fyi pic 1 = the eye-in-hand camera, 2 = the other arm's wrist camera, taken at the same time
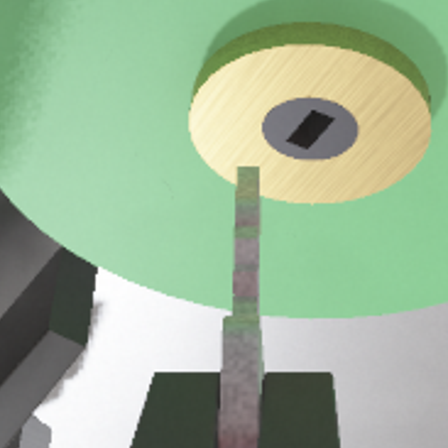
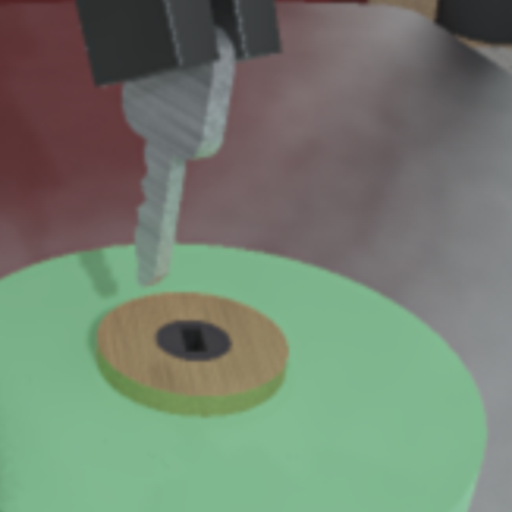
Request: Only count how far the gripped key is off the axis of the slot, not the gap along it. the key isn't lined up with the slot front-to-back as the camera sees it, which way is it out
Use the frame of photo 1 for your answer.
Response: forward, toward the camera

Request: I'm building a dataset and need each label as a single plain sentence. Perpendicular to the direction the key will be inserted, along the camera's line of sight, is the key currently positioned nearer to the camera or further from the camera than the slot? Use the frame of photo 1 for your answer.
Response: It is positioned nearer to the camera.

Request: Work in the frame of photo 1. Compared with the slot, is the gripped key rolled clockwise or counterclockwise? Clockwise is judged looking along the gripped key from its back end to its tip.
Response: Counterclockwise

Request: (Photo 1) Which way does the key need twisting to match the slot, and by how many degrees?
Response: Clockwise, 30°

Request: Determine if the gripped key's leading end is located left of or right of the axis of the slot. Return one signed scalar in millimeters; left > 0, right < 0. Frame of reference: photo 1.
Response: 7.5

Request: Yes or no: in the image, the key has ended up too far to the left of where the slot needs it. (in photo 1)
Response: Yes
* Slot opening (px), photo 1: (310, 129)
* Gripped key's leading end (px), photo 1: (248, 171)
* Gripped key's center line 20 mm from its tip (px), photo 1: (246, 313)
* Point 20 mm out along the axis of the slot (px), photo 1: (304, 255)
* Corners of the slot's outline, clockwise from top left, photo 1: (312, 109), (335, 118), (307, 149), (285, 141)
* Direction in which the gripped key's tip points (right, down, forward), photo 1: [-0.03, -0.75, 0.66]
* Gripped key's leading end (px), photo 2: (146, 283)
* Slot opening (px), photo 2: (193, 340)
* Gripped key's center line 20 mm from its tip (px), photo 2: (163, 167)
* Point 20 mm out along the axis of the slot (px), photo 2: (204, 232)
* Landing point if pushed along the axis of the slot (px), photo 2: (142, 339)
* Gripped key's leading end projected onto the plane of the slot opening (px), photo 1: (253, 106)

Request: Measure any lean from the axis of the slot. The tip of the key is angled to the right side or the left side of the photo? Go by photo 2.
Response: It is angled to the left side.

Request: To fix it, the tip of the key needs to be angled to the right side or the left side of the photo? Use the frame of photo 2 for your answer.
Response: It needs to be angled to the right side.

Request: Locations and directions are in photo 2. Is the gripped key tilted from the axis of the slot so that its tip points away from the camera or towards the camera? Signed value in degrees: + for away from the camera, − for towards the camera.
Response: -1

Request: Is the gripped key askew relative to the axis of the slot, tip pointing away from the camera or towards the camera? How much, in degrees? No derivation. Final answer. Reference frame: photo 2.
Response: 1° towards
